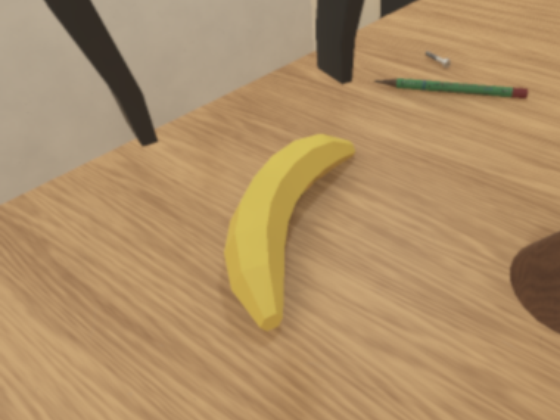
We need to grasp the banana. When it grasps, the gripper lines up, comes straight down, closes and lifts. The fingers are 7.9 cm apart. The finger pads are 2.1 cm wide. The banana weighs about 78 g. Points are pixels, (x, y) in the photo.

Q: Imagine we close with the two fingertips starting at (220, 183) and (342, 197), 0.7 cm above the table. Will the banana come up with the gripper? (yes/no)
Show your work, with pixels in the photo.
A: Way in: clear.
The fingers overlap it by 2.1 cm from their tips.
Width at the pads: 3.6 cm
Once gripped, the pads press on it head-on.
Weight: about 78 g
Center of mass: (281, 200), 1.8 cm horizontally from the middle of where it's gripped
The pads can hold that.
Answer: yes
